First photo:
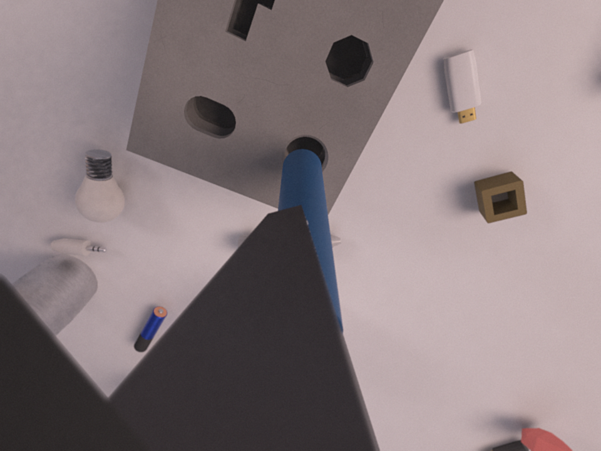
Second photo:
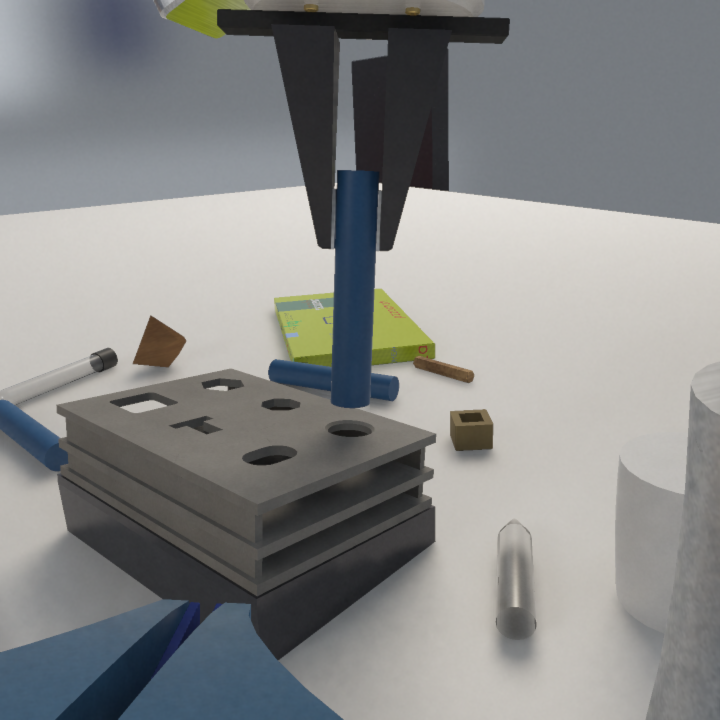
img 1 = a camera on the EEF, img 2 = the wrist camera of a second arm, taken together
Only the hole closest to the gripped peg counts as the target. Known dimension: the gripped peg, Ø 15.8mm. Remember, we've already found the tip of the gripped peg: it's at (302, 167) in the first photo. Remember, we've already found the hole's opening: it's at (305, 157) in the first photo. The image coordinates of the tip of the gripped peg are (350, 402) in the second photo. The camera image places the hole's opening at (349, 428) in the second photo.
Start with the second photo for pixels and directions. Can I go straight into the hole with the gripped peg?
No. Move the gripped peg 1.2 mm away from the camera. Then push it straight in.
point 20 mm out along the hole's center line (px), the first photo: (305, 175)
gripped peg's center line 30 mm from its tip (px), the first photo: (302, 200)
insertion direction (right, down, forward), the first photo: [0.01, -0.50, 0.87]
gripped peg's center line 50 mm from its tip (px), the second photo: (354, 277)
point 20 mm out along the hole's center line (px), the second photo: (351, 380)
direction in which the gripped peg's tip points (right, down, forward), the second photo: [-0.04, 0.97, 0.23]
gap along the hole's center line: 11.4 mm
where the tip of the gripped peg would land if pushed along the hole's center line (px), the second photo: (349, 429)
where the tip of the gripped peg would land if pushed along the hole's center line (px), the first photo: (302, 158)
